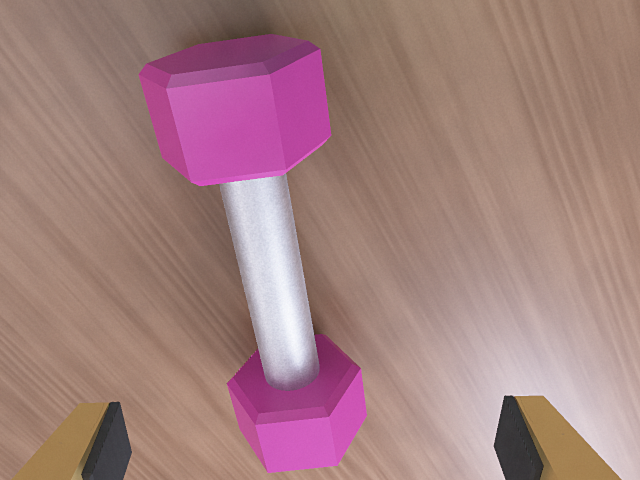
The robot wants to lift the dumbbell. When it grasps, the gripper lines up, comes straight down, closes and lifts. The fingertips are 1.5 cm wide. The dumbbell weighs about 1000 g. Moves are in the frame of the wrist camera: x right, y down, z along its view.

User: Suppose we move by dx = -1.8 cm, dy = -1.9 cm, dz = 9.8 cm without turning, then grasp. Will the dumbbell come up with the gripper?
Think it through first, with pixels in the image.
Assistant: Open fingertips: [166, 291] and [369, 288]
Their height above the table: 3.4 cm
Way in: clear.
The fingers overlap it by 0.4 cm from their tips.
They meet a corner or a slope.
That's too steep for friction to hold.
Answer: No

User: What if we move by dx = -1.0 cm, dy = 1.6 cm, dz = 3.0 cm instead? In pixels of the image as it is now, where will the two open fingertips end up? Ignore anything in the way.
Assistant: [125, 450] and [422, 444]

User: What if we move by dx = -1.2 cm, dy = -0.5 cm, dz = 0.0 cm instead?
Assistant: [68, 404] and [440, 398]

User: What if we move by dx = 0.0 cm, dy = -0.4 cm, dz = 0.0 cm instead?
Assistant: [126, 405] and [497, 399]

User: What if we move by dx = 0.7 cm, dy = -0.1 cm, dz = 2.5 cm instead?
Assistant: [189, 390] and [495, 385]

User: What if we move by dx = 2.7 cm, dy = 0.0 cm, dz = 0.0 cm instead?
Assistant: [257, 426] and [627, 420]

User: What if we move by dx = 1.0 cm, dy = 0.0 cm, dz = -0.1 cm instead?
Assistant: [171, 427] and [546, 421]
